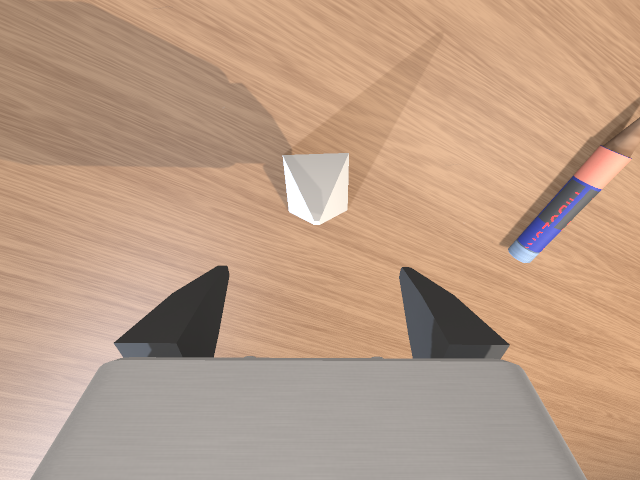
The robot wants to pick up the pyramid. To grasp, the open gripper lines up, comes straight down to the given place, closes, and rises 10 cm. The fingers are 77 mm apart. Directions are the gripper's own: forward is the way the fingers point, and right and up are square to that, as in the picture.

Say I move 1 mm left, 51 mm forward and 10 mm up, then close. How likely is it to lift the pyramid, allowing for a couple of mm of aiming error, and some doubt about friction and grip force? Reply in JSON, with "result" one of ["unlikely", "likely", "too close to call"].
{"result": "too close to call"}
